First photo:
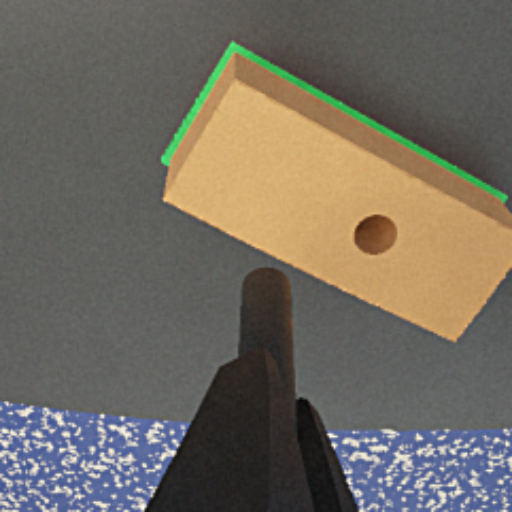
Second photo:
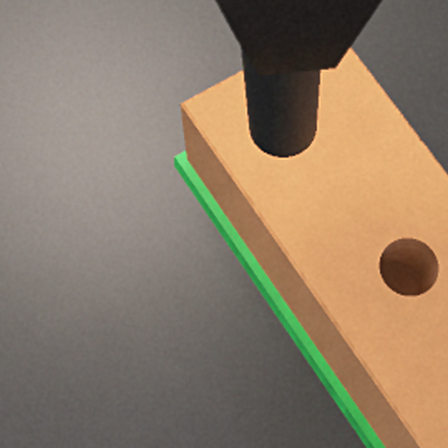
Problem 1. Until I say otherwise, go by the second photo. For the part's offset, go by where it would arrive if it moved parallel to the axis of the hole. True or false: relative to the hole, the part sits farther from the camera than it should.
True
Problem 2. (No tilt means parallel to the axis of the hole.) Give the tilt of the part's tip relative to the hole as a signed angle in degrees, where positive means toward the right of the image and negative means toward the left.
+3°
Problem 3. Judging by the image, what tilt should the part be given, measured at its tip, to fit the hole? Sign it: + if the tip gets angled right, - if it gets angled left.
-3°
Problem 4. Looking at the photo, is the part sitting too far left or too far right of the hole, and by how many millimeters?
Too far left, 26.9 mm
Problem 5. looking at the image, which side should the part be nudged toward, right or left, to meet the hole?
right
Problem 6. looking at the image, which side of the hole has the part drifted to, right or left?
left
